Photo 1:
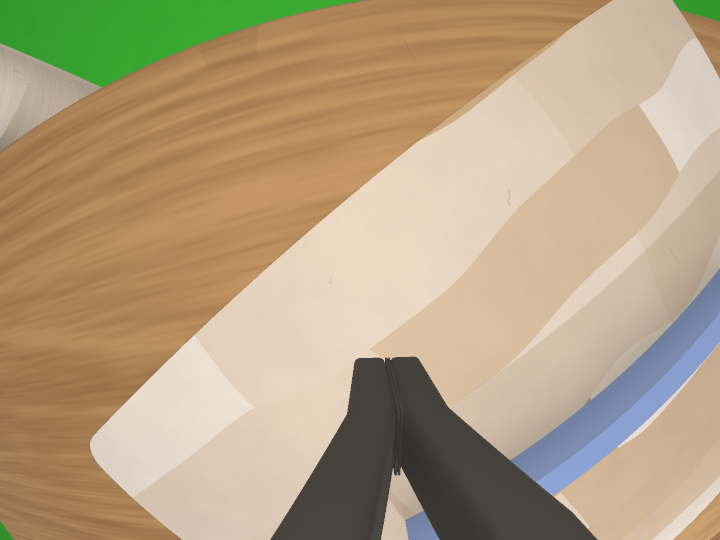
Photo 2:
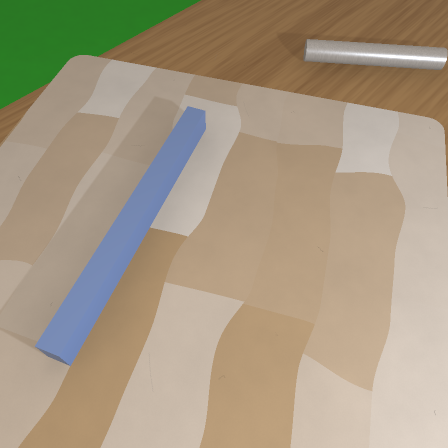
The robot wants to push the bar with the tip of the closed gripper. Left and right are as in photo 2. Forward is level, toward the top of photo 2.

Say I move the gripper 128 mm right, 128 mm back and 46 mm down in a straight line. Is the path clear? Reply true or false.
false
